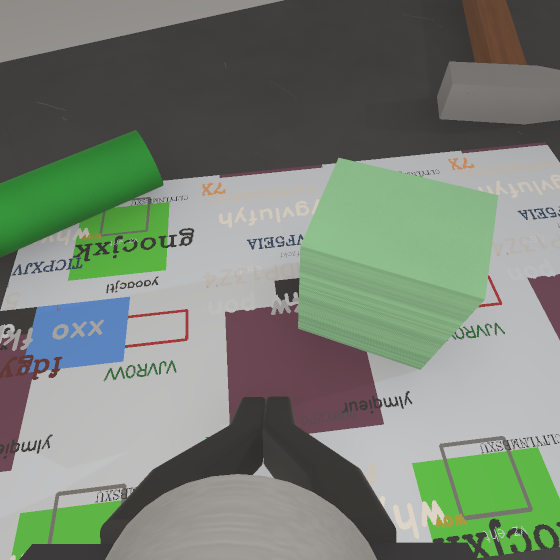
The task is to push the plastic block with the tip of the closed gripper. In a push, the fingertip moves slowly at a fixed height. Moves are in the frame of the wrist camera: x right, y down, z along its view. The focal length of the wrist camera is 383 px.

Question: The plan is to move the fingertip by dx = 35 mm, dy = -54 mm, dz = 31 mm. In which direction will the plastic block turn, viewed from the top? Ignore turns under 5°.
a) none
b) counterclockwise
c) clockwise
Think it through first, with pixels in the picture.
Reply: The push goes from (266, 416) to (341, 281).
In the picture, it goes mostly up.
The center of mass is at (382, 272). Projected to the push's height, it's at (372, 299).
The push's line passes left of the center of mass.
Pushing up, left of the center of mass, turns it clockwise.
Answer: c
